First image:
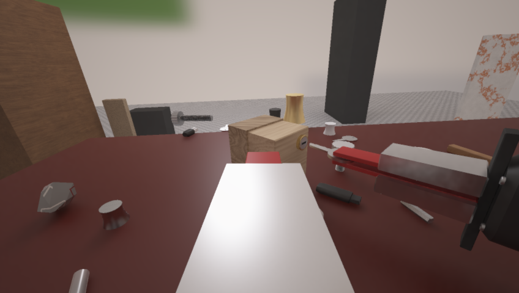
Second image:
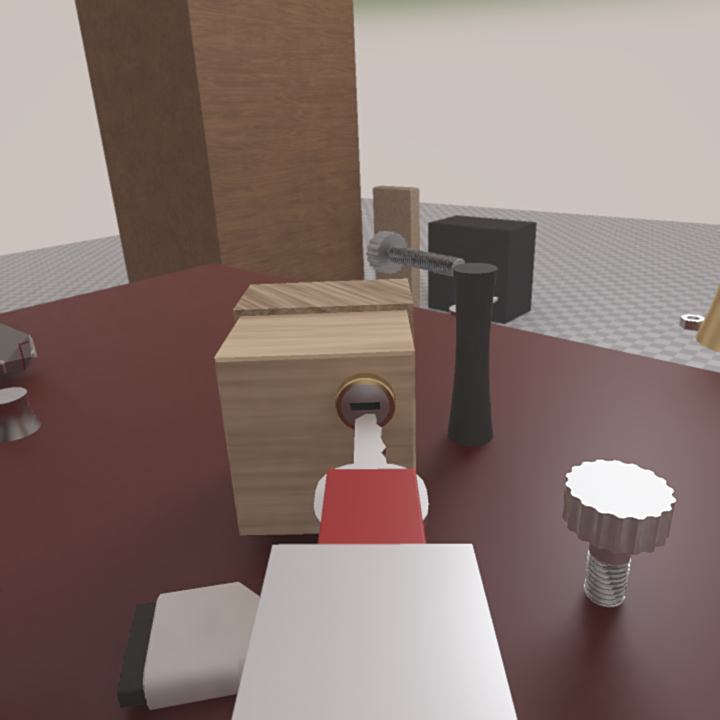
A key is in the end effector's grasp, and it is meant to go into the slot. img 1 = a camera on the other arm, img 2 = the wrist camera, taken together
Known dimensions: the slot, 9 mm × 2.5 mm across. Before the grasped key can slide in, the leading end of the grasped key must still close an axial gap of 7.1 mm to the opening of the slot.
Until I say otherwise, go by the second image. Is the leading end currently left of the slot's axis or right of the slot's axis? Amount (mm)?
right, 1.5 mm
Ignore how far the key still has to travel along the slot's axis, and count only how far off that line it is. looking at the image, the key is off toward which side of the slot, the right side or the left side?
the right side
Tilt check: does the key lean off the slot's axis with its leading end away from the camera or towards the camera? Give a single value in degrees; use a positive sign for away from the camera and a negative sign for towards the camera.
-4
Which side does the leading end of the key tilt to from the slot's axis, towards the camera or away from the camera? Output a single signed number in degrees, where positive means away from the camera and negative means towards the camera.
-4
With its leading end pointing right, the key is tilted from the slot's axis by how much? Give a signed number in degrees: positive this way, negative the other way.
0
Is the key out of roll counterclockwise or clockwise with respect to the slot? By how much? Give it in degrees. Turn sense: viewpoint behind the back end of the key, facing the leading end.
clockwise, 2°
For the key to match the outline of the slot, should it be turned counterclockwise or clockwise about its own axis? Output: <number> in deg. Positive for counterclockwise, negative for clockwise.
2
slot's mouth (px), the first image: [303, 143]
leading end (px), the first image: [309, 144]
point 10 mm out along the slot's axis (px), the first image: [311, 145]
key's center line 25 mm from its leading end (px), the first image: [330, 151]
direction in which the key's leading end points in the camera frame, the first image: [-0.70, -0.32, 0.65]
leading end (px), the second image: [370, 417]
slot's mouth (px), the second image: [365, 406]
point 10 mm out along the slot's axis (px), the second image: [365, 422]
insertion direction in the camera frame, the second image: [0.01, -0.37, 0.93]
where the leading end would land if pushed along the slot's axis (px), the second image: [370, 405]
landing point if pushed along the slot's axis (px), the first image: [304, 142]
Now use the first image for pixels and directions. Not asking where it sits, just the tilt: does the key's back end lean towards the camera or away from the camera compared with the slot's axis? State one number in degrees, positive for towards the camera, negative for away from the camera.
-2
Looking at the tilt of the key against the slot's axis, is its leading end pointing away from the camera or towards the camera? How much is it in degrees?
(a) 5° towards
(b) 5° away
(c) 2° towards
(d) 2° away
c
